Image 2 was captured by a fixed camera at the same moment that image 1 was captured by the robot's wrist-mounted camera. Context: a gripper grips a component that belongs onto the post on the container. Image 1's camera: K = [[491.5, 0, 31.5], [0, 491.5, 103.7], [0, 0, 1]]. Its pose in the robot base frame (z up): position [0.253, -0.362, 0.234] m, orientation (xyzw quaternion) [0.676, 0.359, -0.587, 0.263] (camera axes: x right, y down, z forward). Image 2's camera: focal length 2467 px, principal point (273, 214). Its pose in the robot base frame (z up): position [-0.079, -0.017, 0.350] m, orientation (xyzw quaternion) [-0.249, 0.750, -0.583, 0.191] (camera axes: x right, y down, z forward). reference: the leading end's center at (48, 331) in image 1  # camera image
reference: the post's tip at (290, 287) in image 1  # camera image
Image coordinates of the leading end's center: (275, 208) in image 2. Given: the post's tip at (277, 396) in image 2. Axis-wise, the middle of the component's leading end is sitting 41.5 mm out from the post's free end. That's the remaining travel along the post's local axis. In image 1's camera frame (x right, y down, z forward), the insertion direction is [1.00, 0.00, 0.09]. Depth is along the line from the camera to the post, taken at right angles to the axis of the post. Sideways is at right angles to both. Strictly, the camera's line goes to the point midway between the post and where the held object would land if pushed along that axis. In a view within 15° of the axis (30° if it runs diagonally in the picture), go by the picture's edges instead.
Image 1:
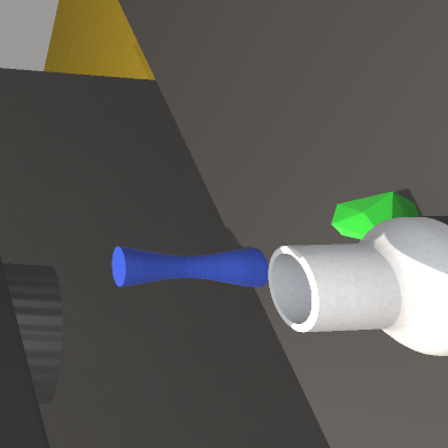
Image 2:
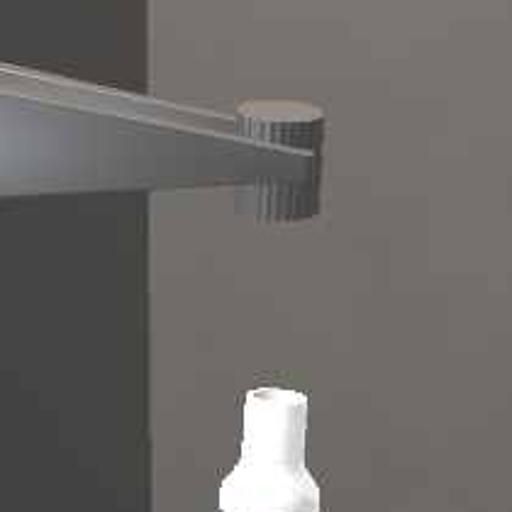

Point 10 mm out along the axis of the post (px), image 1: (233, 289)
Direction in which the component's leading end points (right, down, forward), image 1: [0.98, 0.11, 0.14]
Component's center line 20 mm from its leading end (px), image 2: (279, 121)
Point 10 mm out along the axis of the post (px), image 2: (280, 352)
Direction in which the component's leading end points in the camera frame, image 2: [-0.05, 0.96, 0.28]
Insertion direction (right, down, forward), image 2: [-0.07, 0.98, 0.16]
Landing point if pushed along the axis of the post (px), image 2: (262, 390)
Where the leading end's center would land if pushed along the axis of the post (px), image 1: (297, 321)

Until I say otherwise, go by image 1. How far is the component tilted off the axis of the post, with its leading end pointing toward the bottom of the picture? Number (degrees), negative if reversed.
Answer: +5

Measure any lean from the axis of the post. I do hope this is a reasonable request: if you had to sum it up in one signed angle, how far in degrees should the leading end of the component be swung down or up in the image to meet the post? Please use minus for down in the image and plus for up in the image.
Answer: +5°

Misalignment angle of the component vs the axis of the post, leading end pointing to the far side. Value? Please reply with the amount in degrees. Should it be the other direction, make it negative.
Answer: +5

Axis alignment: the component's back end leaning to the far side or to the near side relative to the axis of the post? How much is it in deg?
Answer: Near side, 5°

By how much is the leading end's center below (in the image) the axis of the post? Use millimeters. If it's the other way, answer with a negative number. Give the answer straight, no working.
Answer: +5.2

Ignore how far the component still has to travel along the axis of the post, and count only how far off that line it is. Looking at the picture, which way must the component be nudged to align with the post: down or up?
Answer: Up
